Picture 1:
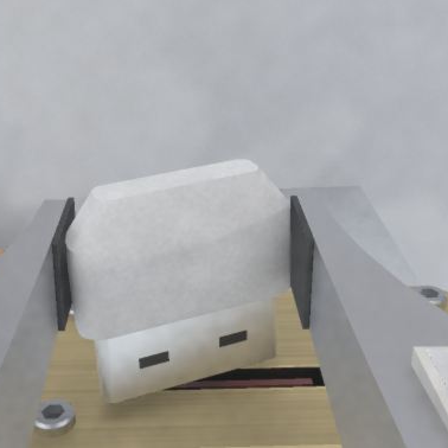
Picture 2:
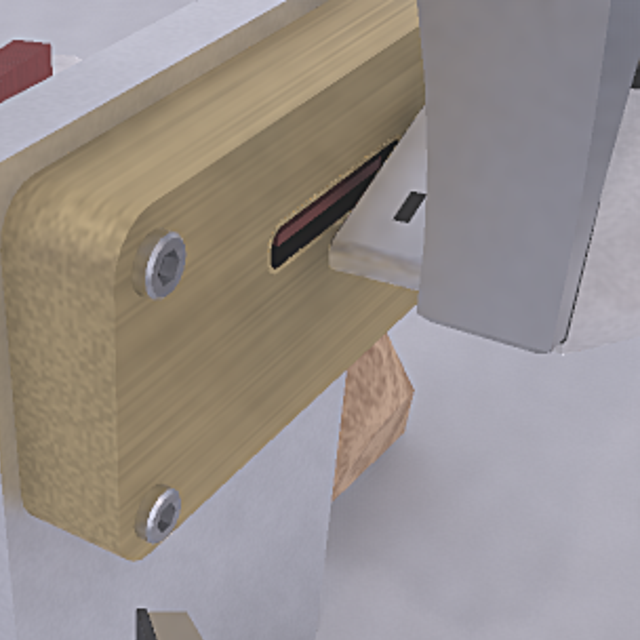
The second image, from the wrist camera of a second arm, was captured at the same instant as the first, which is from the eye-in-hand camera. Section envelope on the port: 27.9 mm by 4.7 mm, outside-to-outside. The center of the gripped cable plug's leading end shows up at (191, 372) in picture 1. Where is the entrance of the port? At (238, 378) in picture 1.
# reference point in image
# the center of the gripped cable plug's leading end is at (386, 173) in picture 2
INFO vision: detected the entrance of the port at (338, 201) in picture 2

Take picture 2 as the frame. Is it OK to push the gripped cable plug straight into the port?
No. Tilt the gripped cable plug's tail end 2° to the near side, pivoting on its leading end. Turn it 19° clockwise, as seen from its tail end. Move the gripped cable plug 4 mm toward the bottom of the picture and 6 mm to the near side. Then guide it straight in.
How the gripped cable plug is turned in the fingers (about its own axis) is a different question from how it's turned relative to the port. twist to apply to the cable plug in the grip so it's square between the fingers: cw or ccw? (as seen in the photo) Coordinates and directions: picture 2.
cw
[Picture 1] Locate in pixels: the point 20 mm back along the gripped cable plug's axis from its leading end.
(182, 251)
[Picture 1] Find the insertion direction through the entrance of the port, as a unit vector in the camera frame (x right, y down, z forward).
[0.04, 0.95, 0.32]
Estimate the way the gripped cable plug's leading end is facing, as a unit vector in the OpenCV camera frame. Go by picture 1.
[0.07, 0.95, 0.31]
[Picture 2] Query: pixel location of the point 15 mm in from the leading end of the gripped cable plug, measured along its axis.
(526, 202)
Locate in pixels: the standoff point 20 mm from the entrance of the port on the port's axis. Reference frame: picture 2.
(526, 246)
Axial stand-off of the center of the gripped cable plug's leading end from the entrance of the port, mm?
2 mm
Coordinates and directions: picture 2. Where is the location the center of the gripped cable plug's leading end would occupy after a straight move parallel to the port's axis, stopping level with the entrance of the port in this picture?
(370, 170)
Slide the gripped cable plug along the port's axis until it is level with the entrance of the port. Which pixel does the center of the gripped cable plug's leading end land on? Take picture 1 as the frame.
(192, 383)
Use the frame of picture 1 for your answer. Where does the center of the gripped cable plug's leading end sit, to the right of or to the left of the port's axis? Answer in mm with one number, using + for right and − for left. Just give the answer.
-7
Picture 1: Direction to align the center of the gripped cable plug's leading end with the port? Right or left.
right
